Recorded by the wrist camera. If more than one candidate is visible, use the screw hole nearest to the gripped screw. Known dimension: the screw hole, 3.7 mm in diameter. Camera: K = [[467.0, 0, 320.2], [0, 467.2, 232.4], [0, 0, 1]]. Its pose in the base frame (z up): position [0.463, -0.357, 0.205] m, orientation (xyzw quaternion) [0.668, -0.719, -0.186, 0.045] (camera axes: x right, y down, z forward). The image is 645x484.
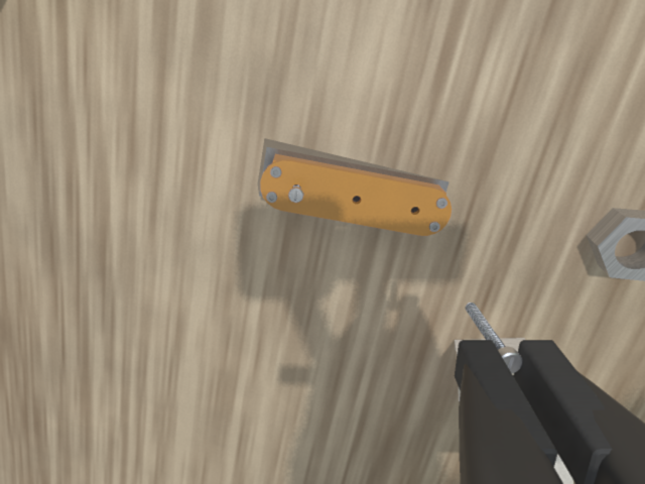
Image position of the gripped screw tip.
[470, 306]
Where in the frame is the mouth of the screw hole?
[415, 210]
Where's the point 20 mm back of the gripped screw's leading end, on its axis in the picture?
[501, 352]
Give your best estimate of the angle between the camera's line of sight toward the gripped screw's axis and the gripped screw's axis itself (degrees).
37°
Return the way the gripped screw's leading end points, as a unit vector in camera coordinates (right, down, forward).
[-0.06, -0.37, 0.93]
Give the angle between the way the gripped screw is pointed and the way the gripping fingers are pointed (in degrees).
3°
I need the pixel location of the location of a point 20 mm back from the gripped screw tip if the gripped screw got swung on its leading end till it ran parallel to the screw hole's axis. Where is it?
[498, 352]
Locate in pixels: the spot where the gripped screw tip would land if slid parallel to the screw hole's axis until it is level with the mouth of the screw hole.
[414, 215]
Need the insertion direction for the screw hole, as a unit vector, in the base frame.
[0.06, 0.20, -0.98]
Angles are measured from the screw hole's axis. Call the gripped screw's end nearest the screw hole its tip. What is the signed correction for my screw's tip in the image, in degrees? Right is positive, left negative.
2°
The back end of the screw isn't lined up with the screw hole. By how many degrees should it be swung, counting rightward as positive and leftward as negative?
-2°
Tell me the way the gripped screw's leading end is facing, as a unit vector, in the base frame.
[0.06, 0.24, -0.97]
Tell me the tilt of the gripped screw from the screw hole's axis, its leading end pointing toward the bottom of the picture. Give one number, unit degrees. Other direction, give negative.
0
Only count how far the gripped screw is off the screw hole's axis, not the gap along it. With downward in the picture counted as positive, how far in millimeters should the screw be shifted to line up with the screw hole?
-2.0 mm
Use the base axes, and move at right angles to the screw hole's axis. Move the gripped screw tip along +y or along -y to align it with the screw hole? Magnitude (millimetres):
-y, 0.4 mm
